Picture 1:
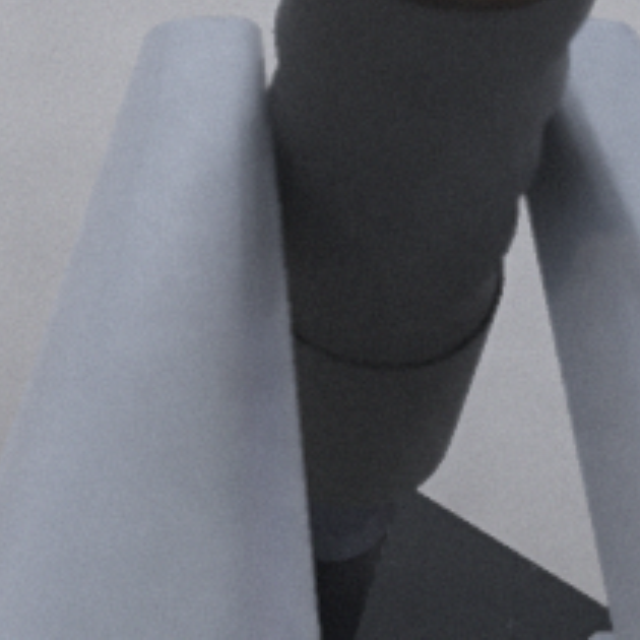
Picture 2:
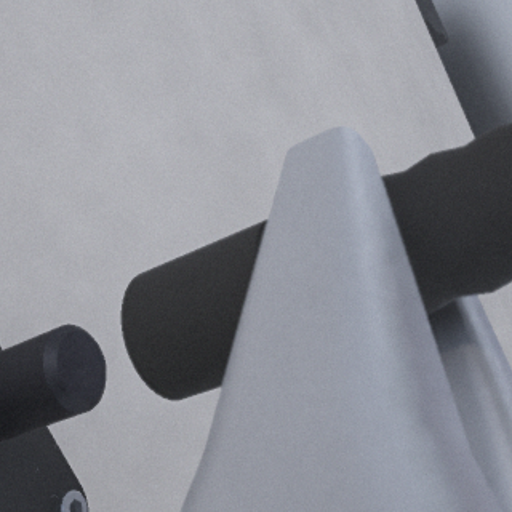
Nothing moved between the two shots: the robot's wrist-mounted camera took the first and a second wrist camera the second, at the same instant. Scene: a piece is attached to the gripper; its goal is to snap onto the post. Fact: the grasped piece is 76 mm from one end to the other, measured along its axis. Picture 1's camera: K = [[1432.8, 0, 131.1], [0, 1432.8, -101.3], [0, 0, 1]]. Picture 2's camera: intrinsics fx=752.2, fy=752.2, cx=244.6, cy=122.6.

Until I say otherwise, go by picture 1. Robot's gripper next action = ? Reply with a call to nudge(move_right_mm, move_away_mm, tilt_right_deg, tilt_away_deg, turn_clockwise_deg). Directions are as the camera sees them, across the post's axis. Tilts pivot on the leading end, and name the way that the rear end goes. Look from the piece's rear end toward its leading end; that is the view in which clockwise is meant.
nudge(0.0, 0.0, 0, 0, 0)

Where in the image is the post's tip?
[323, 478]

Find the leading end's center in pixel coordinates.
[341, 397]

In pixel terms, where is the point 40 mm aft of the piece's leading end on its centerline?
[417, 49]

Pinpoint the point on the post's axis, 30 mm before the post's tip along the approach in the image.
[366, 282]

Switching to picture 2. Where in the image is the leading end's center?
[163, 334]

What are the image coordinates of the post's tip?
[82, 365]

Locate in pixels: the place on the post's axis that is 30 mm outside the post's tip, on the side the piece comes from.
[267, 294]

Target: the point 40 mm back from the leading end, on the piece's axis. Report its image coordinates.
[455, 223]

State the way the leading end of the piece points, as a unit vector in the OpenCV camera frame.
[-0.82, 0.41, 0.40]

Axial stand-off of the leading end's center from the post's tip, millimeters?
14.0 mm

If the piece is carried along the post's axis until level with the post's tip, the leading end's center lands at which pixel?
[82, 365]

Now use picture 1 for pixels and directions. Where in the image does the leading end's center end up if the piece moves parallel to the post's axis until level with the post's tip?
[323, 478]
